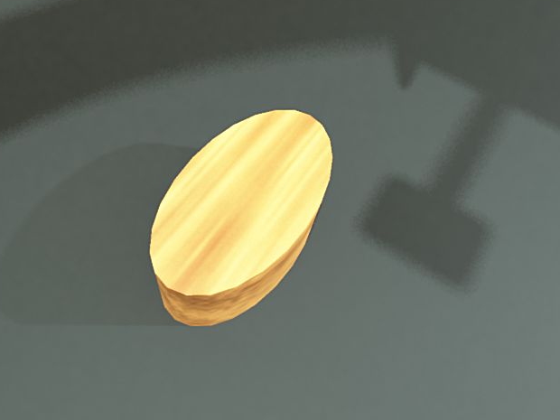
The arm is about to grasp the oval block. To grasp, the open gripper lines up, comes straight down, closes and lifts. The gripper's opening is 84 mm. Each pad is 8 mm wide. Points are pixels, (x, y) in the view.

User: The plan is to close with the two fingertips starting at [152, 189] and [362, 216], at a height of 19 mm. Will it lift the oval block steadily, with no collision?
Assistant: Yes
